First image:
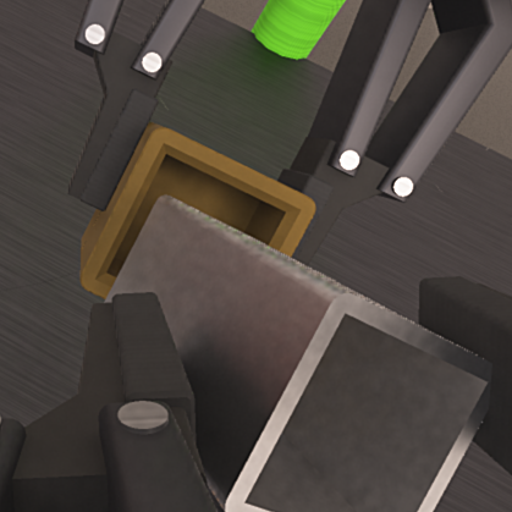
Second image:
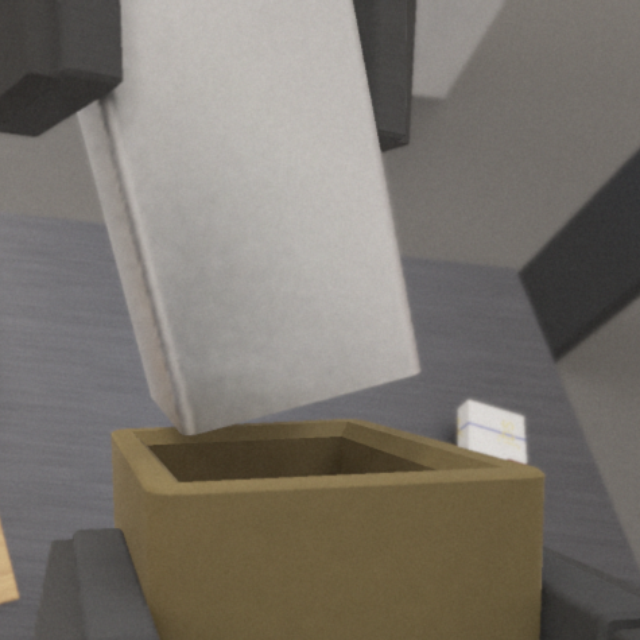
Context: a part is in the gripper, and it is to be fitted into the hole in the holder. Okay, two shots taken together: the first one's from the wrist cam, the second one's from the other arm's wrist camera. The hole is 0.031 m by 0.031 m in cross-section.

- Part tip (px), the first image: (186, 281)
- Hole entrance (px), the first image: (197, 244)
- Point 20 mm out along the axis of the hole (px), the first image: (217, 271)
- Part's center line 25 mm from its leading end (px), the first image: (245, 332)
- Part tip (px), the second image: (265, 384)
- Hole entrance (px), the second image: (279, 445)
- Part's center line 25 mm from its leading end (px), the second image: (225, 211)
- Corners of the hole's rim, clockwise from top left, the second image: (146, 432), (341, 423), (472, 464), (190, 477)
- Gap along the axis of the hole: 8 mm
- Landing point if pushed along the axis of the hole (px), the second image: (265, 436)
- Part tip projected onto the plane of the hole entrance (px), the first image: (180, 271)
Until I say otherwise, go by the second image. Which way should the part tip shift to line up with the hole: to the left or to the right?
Right
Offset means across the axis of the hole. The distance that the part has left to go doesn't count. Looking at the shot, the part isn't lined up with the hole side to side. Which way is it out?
Left
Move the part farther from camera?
No
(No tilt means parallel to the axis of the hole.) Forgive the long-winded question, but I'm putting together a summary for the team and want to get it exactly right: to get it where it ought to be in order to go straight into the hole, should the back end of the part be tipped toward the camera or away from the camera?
Away
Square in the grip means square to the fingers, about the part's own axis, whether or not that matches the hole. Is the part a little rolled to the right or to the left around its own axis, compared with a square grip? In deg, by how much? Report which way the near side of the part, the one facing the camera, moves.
31 degrees left
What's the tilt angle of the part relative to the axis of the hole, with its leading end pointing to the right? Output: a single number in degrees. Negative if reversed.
11
